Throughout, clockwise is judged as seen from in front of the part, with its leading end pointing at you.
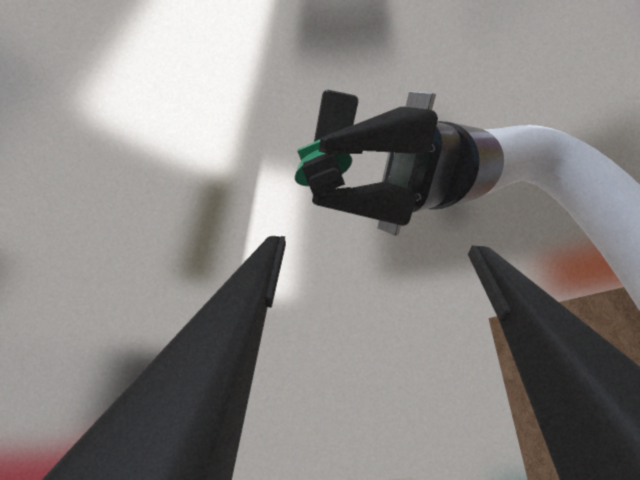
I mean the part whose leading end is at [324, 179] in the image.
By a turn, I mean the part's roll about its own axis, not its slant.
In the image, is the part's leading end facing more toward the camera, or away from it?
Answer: toward

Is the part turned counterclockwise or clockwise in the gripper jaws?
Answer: counterclockwise
